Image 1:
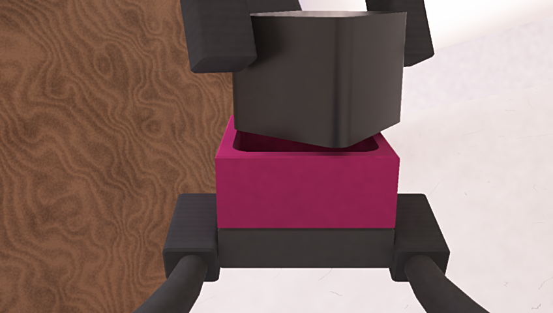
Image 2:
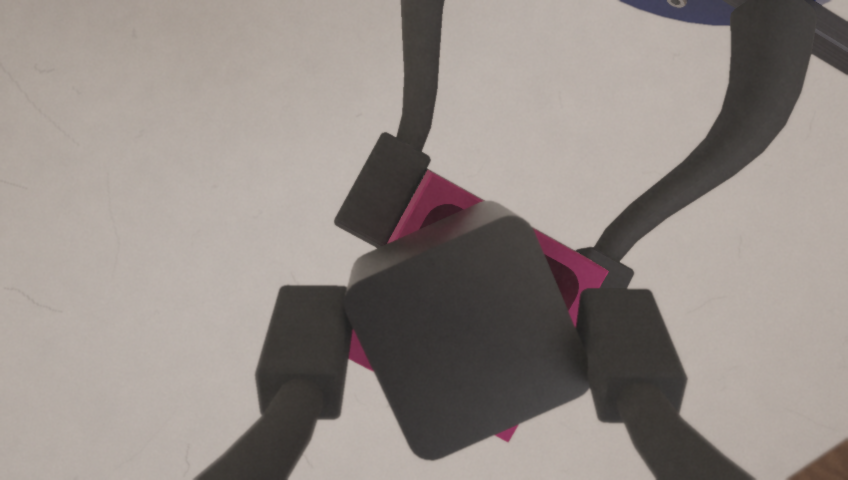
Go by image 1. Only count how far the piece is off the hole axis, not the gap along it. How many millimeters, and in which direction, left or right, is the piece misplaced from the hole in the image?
3.3 mm, right
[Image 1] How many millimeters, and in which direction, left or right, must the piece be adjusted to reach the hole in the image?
3.3 mm, left
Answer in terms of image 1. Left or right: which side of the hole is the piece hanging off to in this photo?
right
